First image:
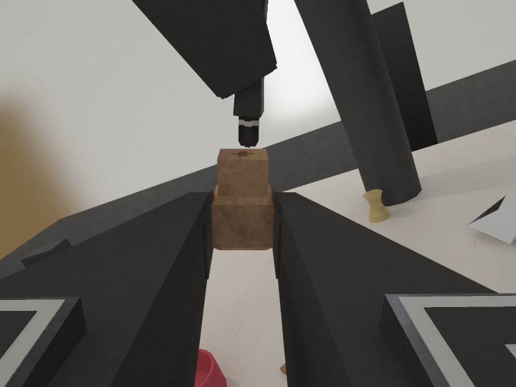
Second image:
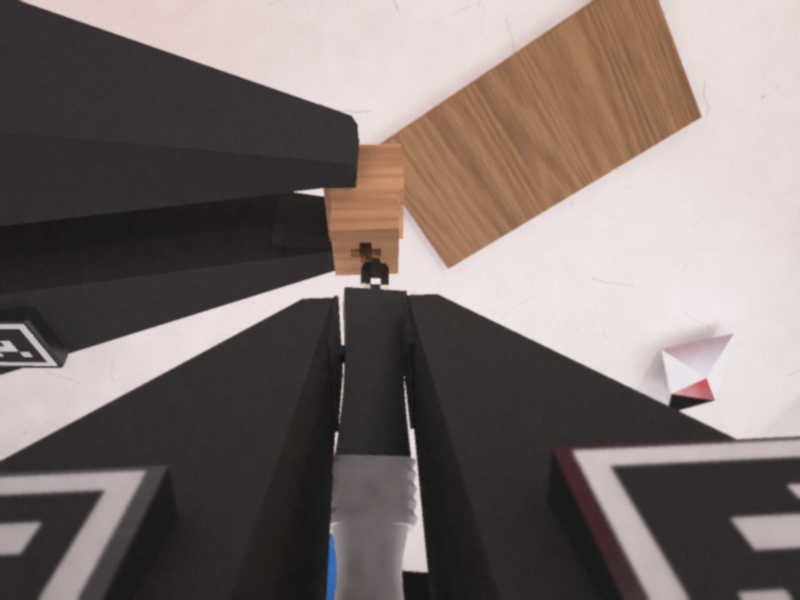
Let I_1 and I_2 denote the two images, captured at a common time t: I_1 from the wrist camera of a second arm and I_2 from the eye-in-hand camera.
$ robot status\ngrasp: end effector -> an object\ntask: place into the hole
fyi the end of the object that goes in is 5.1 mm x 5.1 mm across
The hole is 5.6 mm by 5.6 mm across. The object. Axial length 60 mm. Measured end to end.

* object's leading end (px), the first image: (248, 145)
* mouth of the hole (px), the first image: (243, 153)
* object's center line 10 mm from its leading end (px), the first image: (249, 105)
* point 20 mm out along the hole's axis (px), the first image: (242, 70)
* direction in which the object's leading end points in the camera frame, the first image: [-0.04, 0.93, 0.37]
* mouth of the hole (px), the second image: (365, 253)
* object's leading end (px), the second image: (374, 264)
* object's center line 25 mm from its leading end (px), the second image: (372, 383)
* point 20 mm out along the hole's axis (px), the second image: (367, 341)
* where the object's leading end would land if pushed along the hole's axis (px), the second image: (374, 257)
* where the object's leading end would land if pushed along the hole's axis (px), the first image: (248, 152)
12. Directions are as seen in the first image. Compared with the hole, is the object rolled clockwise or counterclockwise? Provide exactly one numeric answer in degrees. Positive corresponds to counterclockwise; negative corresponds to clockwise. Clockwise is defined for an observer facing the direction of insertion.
-6
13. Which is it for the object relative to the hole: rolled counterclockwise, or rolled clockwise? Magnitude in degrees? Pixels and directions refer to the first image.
6 deg clockwise
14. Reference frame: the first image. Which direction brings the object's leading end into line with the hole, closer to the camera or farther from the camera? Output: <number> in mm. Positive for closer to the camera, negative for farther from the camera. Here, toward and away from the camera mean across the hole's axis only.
1.6
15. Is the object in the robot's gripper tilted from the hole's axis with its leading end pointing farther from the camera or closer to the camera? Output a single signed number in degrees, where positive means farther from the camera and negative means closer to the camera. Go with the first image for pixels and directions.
2
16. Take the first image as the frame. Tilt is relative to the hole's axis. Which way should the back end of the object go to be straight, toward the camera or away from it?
Away from the camera, by 2°.
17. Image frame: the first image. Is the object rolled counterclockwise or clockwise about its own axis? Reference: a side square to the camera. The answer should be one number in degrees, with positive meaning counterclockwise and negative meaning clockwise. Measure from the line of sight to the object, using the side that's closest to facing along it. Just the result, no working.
-6
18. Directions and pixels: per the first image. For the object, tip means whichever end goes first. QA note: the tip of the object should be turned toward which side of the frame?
Right
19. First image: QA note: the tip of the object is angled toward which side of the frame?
Left
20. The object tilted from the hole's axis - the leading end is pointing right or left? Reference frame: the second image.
right
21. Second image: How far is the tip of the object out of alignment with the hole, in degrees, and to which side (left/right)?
2 degrees, right
